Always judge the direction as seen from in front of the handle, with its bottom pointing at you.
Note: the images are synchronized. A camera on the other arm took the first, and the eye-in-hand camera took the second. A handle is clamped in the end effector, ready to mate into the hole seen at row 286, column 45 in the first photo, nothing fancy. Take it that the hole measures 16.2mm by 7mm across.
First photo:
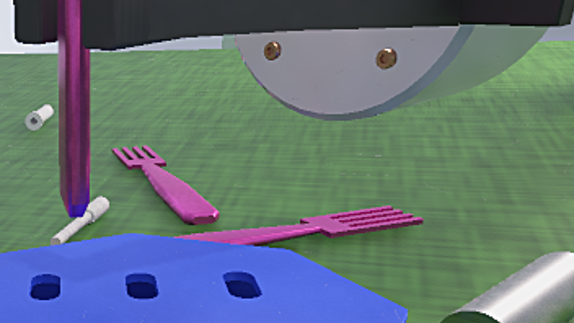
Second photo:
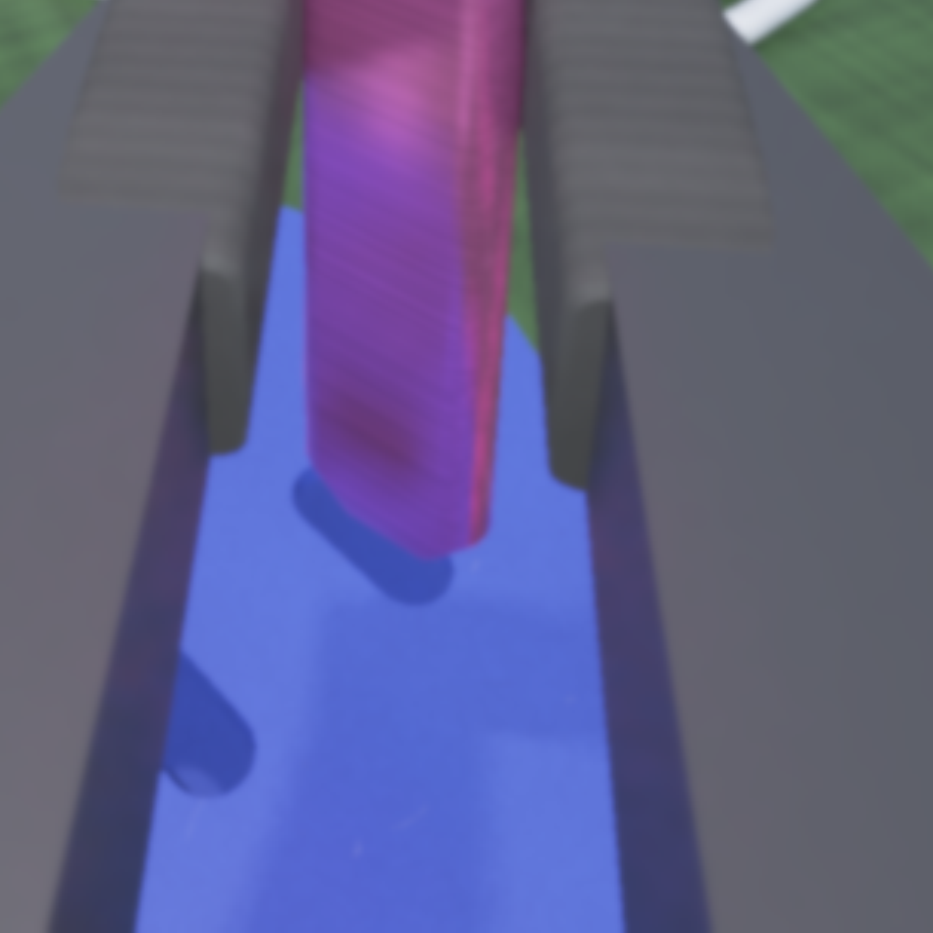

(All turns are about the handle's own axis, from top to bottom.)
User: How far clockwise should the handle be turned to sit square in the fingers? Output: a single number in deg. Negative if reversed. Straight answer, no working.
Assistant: +31
